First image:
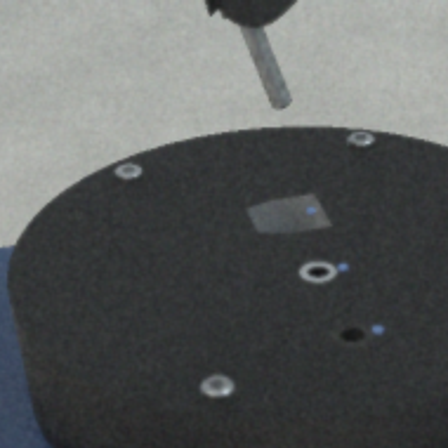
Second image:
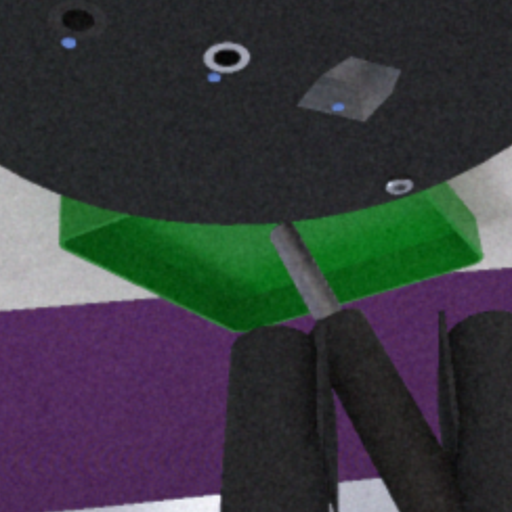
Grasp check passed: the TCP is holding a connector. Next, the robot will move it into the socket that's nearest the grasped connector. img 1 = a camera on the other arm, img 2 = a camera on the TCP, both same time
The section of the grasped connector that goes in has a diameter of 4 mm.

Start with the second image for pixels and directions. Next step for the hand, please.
Tilt the connector's back end 18.9 degrees left and 8.7 degrees to the far side, pivoting on its tip. Move the connector 5.7 mm left and 1.3 mm to the far side. Then slide it straight in.
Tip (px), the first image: [283, 106]
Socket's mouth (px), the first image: [318, 272]
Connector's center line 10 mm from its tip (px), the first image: [261, 53]
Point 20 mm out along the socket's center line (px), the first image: [313, 177]
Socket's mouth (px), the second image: [226, 57]
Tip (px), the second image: [281, 229]
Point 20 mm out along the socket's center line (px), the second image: [236, 164]
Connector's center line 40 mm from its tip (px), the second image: [415, 469]
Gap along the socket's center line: 32.4 mm
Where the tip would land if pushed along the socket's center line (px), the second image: [261, 49]
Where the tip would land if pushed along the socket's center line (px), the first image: [293, 264]
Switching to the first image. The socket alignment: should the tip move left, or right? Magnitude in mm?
Right, 4.8 mm
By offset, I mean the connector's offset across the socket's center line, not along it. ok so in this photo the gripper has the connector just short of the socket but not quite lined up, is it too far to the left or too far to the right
too far to the left
